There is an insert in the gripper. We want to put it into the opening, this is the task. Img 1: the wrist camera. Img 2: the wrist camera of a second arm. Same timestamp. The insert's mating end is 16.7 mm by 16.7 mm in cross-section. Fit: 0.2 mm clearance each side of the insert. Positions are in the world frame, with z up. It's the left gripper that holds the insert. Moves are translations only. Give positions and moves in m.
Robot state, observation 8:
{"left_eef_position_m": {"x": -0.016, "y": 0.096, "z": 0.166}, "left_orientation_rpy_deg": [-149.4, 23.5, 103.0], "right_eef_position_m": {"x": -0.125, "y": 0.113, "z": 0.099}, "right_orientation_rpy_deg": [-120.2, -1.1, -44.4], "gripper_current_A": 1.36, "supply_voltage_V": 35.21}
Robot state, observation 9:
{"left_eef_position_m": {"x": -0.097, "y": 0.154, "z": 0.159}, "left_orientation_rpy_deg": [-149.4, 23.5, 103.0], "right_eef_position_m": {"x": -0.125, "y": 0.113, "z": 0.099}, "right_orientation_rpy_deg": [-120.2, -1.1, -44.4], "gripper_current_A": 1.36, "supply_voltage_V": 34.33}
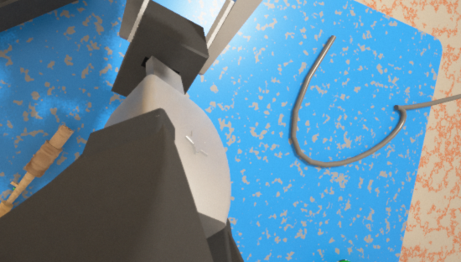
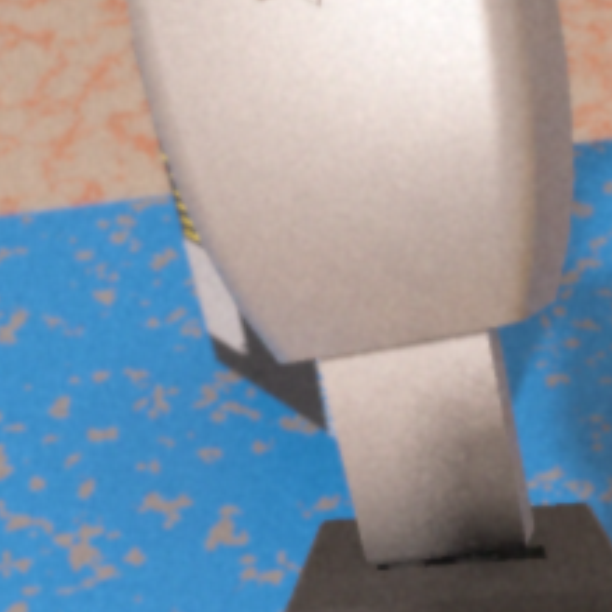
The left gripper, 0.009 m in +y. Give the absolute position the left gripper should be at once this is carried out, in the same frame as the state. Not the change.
{"x": -0.097, "y": 0.163, "z": 0.159}

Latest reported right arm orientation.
[-120.2, -1.1, -44.4]
